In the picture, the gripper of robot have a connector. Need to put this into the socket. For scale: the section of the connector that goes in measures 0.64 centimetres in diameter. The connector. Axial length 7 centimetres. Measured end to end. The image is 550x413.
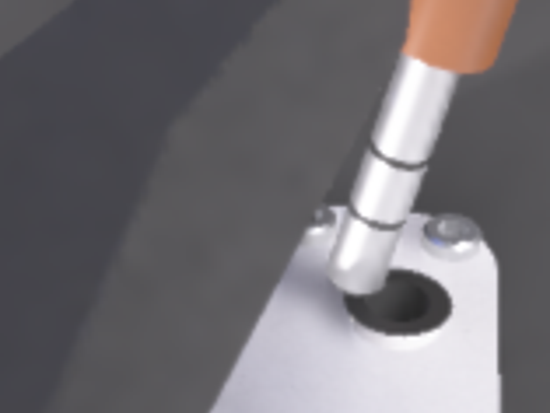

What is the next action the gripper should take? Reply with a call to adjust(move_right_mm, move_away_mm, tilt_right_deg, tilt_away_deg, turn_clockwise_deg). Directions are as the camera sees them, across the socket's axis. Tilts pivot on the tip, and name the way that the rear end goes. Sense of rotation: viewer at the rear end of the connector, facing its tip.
adjust(5.1, -0.6, -11, 0, 0)

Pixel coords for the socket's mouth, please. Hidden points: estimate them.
[398, 301]

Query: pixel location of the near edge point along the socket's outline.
[396, 321]

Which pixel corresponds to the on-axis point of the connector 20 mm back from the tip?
[408, 123]

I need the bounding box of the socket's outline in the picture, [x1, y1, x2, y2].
[366, 281, 430, 322]

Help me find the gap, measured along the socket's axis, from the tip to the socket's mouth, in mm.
1.5

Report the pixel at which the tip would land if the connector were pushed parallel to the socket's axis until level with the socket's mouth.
[350, 293]
